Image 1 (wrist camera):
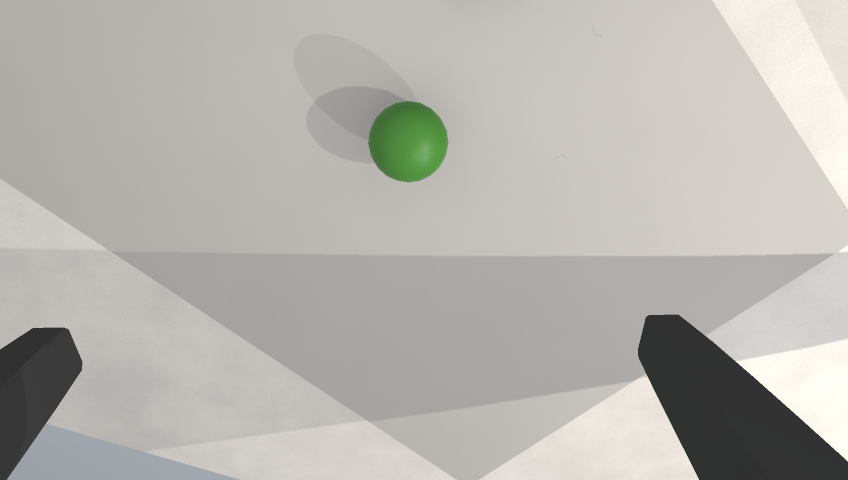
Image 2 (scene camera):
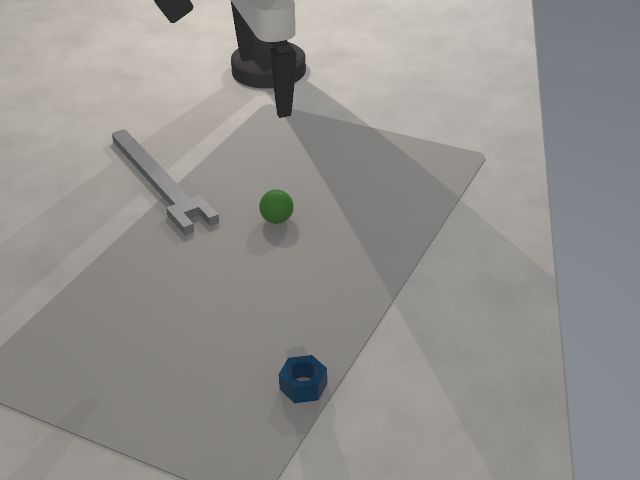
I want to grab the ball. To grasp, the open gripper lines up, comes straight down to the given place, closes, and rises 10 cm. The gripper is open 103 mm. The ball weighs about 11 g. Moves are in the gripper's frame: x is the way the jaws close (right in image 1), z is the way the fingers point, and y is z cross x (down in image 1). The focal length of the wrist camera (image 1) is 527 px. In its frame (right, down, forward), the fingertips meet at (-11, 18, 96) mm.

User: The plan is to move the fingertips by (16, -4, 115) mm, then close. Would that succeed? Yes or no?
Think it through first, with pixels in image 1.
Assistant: Open fingertips: (289, 129) and (566, 125)
Their height above the table: 32 mm
Way in: clear.
Between the pads: nothing. They close 1 mm short of it.
Answer: No
